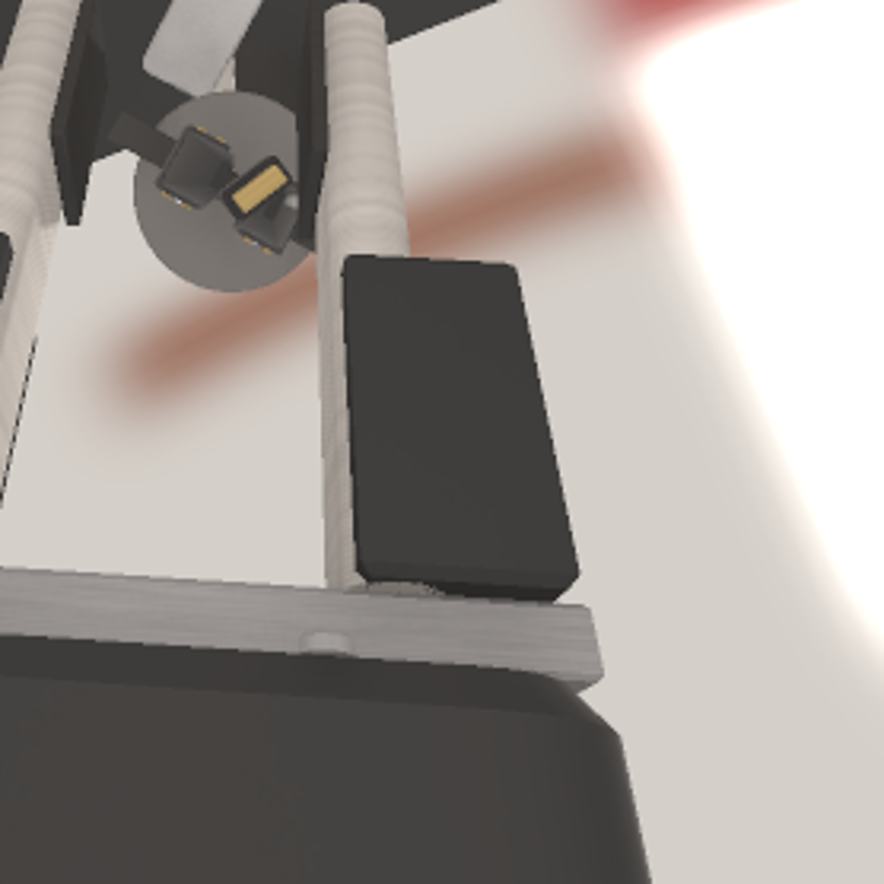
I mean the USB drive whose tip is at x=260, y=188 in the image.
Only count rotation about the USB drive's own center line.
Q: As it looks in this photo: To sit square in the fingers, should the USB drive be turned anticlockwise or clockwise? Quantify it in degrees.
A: Anticlockwise, 25°

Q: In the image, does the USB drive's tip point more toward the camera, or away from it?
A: Toward
